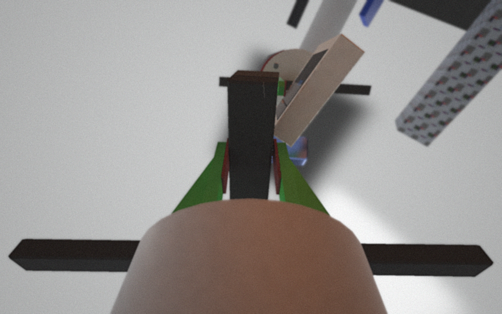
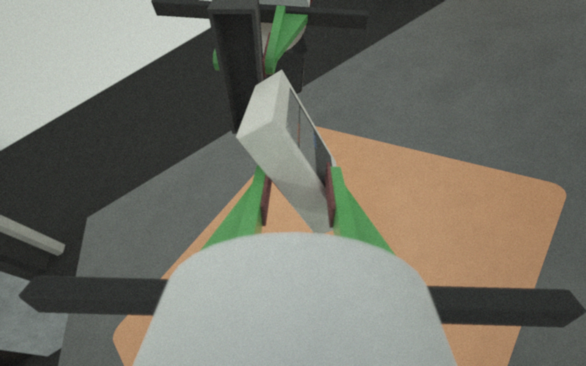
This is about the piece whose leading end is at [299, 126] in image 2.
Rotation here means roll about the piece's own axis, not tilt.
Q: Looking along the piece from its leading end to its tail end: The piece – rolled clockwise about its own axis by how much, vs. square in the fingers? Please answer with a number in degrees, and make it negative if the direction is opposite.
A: 30
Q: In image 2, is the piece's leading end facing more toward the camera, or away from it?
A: Away
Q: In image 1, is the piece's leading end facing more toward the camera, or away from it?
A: Toward
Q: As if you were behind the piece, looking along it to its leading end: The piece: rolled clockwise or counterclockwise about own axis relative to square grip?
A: Counterclockwise
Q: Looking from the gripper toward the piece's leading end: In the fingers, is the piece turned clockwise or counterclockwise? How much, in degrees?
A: Counterclockwise, 30 degrees
